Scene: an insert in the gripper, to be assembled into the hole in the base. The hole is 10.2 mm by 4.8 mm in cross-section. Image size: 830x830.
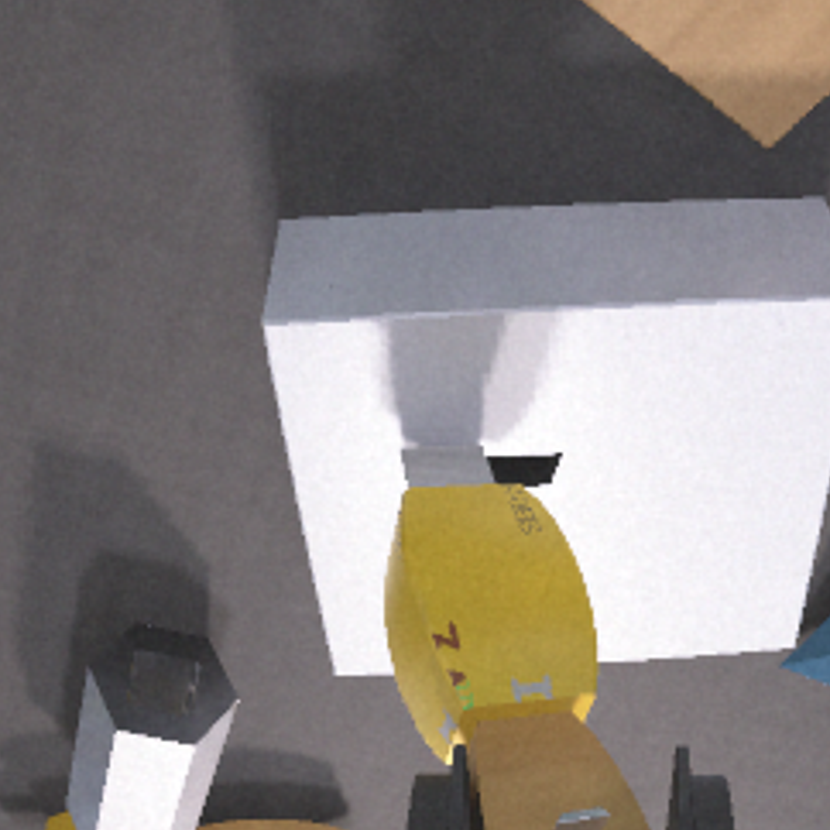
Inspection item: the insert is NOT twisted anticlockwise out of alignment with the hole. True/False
True

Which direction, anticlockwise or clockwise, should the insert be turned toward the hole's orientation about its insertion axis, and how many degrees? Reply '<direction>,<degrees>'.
anticlockwise,13

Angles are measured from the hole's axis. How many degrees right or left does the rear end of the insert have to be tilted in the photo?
12° left.

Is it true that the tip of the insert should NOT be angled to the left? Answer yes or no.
yes

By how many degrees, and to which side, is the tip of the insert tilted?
12° to the left

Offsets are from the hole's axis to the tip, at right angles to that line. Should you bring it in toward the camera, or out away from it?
Out away from it

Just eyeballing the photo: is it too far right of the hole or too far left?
It's too far left.

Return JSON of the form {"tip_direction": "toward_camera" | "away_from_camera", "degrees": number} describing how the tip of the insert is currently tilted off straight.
{"tip_direction": "toward_camera", "degrees": 5}

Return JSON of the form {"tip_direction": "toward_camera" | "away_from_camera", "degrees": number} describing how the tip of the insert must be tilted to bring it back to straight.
{"tip_direction": "away_from_camera", "degrees": 5}
